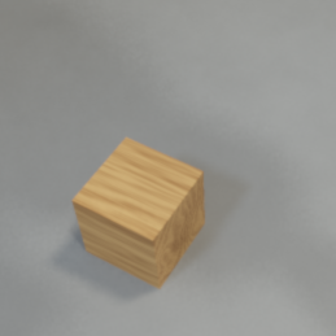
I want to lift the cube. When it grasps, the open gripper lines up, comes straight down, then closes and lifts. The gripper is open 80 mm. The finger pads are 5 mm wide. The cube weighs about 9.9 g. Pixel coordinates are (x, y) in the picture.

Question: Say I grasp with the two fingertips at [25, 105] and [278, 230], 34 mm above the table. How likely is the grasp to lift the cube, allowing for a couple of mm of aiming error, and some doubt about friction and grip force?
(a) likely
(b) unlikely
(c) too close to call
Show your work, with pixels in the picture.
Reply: Way in: clear.
Between the pads: nothing. They close 9 mm short of it.
Answer: b
